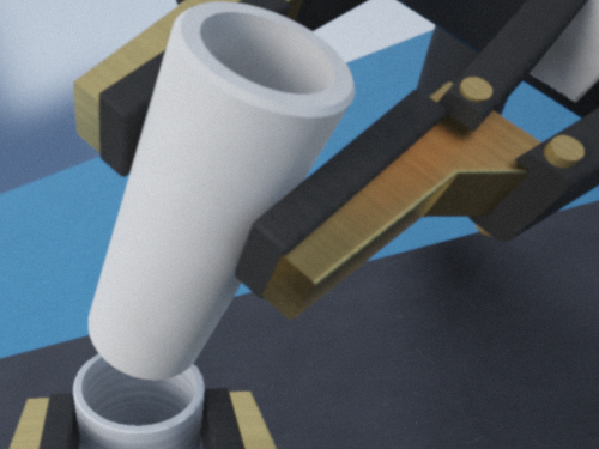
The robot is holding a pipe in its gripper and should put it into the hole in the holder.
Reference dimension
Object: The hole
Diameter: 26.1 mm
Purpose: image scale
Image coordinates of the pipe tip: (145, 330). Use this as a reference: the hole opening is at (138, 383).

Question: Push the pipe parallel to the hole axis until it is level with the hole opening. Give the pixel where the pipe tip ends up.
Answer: (146, 378)

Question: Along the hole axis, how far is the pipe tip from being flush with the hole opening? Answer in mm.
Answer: 14 mm

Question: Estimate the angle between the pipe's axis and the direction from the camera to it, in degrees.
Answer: 39.7°

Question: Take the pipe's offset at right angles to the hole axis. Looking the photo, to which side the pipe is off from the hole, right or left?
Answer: Right

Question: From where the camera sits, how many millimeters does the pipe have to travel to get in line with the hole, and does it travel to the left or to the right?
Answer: 2 mm, to the left

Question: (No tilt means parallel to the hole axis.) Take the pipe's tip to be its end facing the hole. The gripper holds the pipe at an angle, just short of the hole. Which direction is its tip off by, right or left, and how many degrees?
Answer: Left, 15.5 degrees

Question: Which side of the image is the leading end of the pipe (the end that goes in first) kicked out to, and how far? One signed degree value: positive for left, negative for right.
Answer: 15.5°

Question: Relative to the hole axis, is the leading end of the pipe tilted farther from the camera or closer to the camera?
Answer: farther

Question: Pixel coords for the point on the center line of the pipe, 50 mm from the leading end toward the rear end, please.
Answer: (236, 123)

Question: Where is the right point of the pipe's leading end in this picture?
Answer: (200, 337)

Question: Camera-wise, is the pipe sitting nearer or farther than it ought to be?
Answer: farther

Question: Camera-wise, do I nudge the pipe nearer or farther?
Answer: nearer
